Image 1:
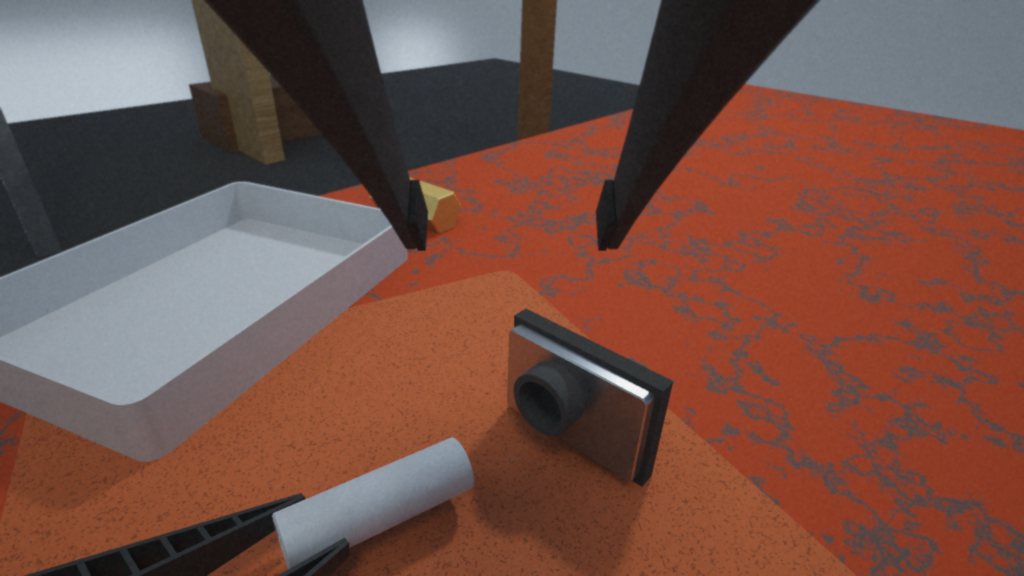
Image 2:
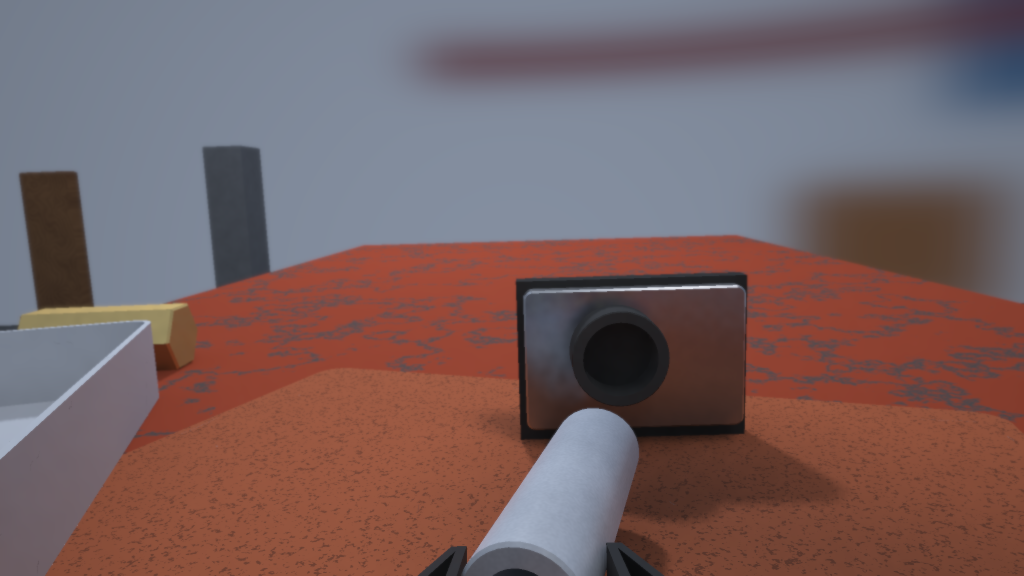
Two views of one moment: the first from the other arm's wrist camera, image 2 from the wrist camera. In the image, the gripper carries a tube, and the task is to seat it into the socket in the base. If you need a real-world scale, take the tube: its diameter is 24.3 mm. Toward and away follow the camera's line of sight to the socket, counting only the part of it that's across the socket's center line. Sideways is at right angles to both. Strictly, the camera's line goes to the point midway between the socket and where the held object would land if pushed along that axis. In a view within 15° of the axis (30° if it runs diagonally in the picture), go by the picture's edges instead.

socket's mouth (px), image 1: (539, 405)
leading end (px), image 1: (460, 463)
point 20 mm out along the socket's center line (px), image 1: (511, 428)
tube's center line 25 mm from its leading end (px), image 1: (409, 486)
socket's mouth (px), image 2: (620, 359)
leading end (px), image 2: (596, 449)
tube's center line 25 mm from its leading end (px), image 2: (579, 484)
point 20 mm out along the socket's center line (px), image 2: (629, 375)
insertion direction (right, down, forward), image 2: [0.01, -0.15, 0.99]
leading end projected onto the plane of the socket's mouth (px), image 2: (584, 405)
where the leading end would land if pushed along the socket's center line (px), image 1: (517, 417)
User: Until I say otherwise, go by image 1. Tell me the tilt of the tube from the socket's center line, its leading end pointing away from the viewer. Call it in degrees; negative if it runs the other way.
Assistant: -8
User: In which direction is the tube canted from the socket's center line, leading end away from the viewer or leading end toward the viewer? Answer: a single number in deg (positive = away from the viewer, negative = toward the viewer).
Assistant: -8
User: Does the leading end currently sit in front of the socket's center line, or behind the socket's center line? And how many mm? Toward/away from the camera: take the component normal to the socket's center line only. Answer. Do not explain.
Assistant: 20 mm behind
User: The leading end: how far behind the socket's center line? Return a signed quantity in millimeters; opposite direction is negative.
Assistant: 20
